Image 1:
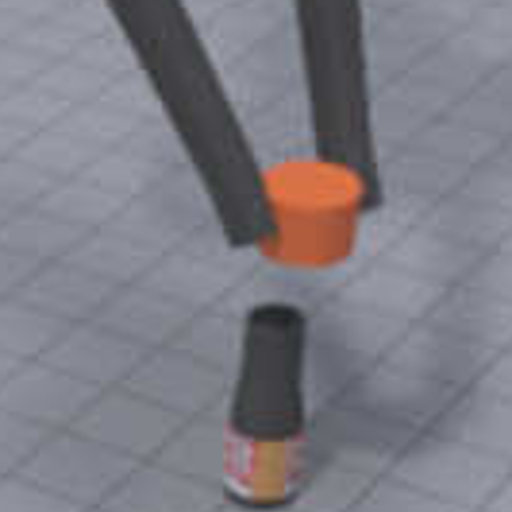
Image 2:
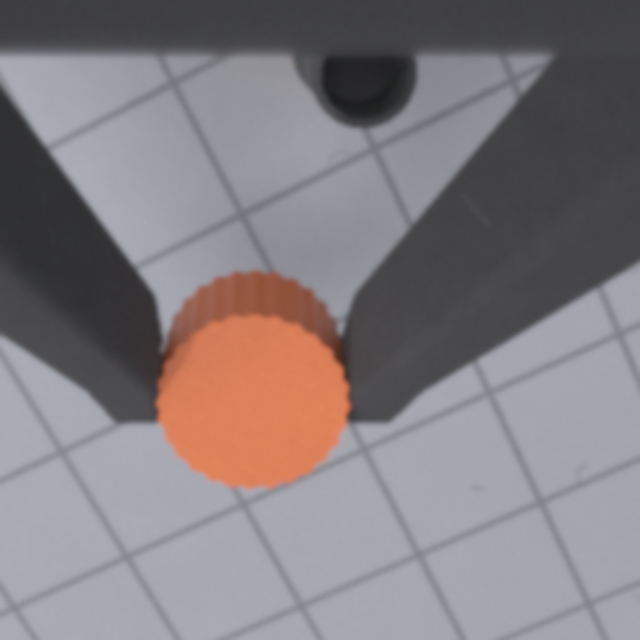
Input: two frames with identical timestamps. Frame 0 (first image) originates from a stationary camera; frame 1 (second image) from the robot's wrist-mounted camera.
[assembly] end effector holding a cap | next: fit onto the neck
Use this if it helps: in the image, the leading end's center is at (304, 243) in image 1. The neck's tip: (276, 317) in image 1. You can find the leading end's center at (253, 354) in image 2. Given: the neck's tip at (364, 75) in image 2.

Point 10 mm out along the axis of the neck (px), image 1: (279, 282)
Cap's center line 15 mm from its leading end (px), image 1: (310, 185)
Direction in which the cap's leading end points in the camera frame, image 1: [0.04, 0.80, 0.60]
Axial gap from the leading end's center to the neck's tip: 37.9 mm
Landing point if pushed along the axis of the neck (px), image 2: (249, 265)
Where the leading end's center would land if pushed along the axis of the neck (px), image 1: (290, 384)
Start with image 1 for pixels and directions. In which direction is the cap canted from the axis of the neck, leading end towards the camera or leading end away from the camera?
Away
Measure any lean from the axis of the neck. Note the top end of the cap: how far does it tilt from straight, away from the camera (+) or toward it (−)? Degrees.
-2°
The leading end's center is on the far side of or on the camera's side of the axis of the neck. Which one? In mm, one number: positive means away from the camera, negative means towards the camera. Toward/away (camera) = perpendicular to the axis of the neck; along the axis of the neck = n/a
-33.0
